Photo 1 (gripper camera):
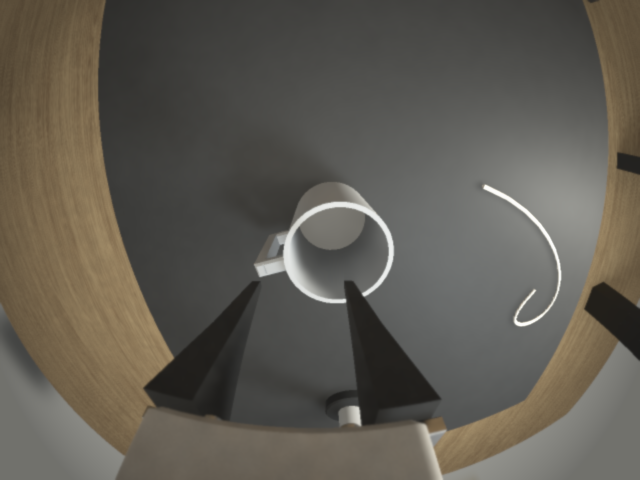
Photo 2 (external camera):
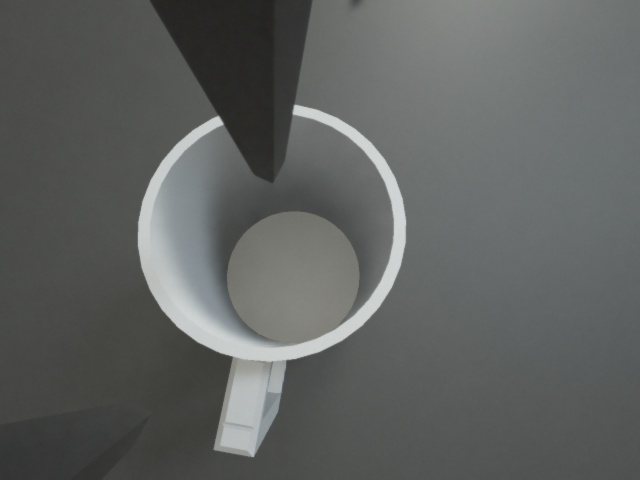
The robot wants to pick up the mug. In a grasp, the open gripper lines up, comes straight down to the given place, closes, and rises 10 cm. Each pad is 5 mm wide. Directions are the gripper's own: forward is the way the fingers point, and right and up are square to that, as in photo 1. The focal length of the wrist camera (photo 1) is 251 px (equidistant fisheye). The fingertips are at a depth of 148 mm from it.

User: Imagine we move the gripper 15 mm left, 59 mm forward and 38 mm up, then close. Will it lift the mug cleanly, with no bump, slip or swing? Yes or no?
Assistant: No

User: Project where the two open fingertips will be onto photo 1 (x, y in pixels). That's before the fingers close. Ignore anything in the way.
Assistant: [253, 201] and [318, 200]

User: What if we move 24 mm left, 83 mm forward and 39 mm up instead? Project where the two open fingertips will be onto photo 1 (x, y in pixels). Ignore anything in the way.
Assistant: [250, 195] and [307, 194]

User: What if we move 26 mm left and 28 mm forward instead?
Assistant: [234, 263] and [303, 263]
